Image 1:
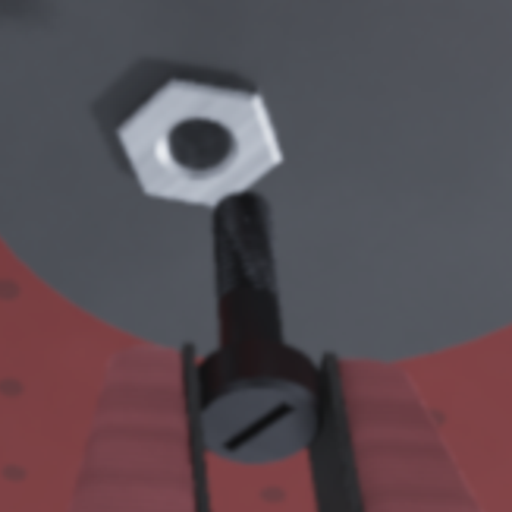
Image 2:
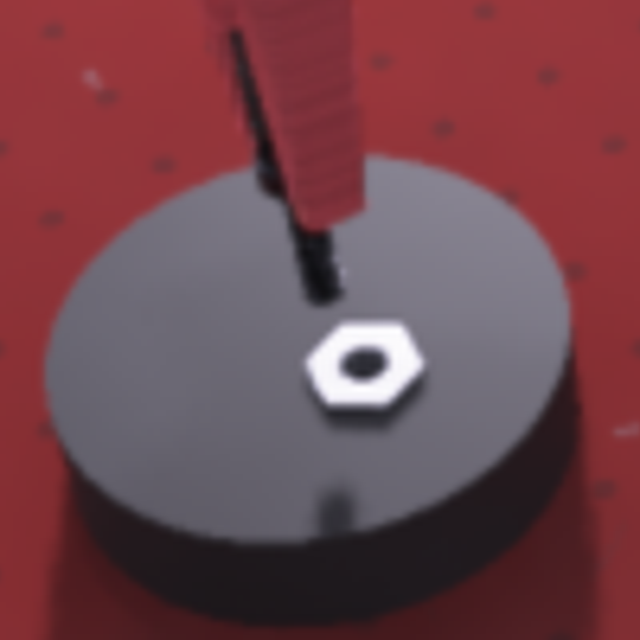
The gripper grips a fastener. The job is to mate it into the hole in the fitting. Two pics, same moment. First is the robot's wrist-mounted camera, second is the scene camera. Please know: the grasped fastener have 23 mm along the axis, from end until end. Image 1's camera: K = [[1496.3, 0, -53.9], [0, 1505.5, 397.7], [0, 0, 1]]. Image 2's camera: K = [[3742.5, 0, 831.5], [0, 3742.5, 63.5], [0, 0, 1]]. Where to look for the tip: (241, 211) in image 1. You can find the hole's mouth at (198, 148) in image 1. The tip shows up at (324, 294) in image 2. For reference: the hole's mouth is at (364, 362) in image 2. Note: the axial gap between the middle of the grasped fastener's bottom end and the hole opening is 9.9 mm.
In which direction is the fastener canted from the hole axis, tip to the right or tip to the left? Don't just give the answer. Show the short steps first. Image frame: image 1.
Tip at (241, 211)
20 mm back along its center line: (255, 394)
If it were straight, that would be at (234, 392)
The difference has a component of 20.7 px to the right
At about 13.84 px/mm, that's 20.7 / 13.84 = 1.5 mm
Its rear end leans asin(1.5 / 20) = 4° that way, so its tip points to the left
Answer: left
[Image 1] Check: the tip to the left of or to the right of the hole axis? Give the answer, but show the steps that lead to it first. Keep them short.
Tip at (241, 211), hole at (198, 148)
Gap along the axis ≈ 9.9 mm
Pushed straight in, it lands at (244, 135)
Its miss has a component of 45.7 px to the right
Scale that way ≈ 11.63 px/mm
Offset = 45.7 / 11.63 = 3.9 mm
Answer: right
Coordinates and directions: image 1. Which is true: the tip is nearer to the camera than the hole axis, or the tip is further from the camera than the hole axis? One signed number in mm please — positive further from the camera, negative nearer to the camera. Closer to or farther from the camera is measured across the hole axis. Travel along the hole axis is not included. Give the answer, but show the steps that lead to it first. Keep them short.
Image 1: tip at (241, 211), hole at (198, 148)
Image 2: tip at (324, 294), hole at (364, 362)
Let g be the gap along the axis, d the offset away from image 1's camera, and s the offset to the right in image 1
s ≈ 3.9 mm
In image 1 it looks 4.9 mm out along the axis: 0.63 g + 0.78 d - 0.02 s = 4.9
In image 2 it looks -3.1 mm across the axis (right is positive): 0.91 d - 0.4 s = -3.1
Solving: g = 10.0 mm, d = -1.7 mm
Answer: -1.7
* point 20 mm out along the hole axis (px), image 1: (186, 310)
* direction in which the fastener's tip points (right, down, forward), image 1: [0.08, -0.75, 0.66]
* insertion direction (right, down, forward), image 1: [0.15, -0.74, 0.65]
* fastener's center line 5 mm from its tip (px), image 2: (317, 263)
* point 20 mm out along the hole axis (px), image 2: (342, 247)
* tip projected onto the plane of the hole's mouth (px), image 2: (335, 350)
